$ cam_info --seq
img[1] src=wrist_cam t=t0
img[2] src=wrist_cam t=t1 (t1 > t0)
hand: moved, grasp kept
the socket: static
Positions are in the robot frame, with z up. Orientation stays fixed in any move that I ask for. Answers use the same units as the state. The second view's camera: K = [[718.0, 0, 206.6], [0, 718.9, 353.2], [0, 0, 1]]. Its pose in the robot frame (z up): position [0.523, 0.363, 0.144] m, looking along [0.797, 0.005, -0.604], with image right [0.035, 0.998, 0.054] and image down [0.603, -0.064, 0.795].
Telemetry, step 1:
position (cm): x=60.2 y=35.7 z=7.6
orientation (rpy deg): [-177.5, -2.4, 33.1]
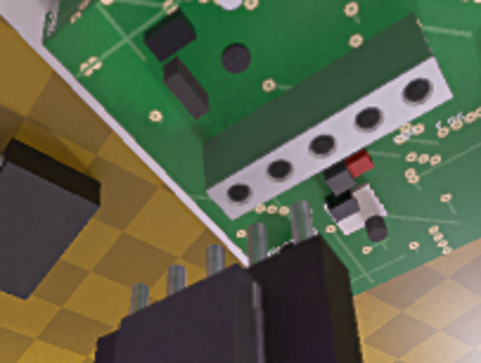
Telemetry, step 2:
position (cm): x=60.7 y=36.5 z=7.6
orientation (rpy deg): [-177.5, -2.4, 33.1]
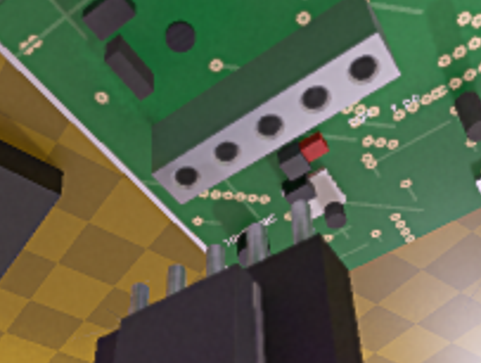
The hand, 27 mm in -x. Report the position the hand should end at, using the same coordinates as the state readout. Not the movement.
x=58.0 y=36.5 z=7.6
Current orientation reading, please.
[-177.5, -2.4, 33.1]
